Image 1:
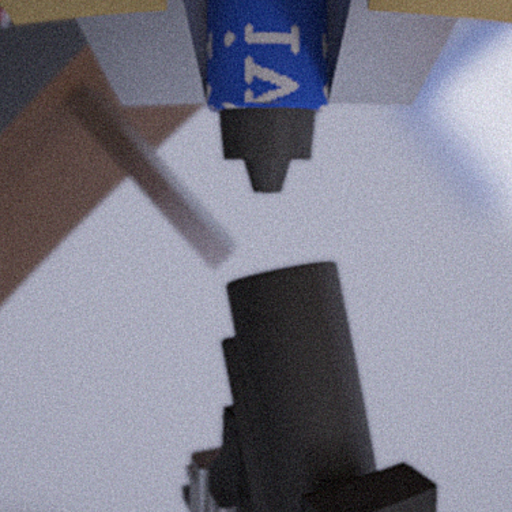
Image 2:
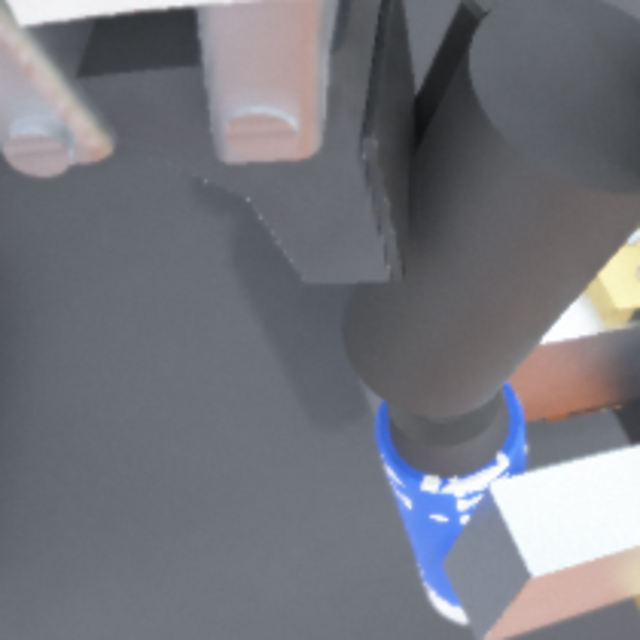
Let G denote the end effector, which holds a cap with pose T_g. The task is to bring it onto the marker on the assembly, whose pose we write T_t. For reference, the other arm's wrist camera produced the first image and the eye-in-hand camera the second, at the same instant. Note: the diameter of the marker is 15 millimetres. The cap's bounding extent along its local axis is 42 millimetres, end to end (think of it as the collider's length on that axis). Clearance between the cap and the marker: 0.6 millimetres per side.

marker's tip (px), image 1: (267, 192)
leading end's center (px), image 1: (280, 272)
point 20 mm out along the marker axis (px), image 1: (267, 318)
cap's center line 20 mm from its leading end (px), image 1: (305, 396)
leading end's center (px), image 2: (429, 335)
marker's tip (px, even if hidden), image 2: (440, 374)
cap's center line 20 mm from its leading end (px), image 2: (492, 236)
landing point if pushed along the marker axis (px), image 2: (439, 392)
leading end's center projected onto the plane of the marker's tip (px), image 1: (281, 192)
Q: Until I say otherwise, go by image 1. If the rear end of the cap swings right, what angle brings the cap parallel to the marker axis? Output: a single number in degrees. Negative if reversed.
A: -11
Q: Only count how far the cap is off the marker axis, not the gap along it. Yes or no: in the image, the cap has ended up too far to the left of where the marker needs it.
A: No
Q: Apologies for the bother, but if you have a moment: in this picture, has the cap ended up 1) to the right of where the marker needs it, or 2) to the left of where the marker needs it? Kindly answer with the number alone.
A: 1
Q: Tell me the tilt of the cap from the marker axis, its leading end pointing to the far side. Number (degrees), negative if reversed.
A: +18
